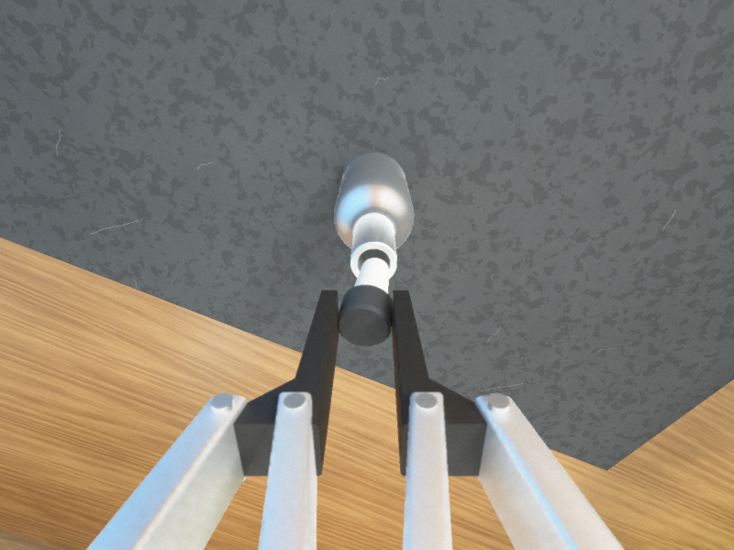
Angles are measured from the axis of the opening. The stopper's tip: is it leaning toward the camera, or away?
toward

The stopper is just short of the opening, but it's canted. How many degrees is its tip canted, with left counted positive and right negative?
-6.6°
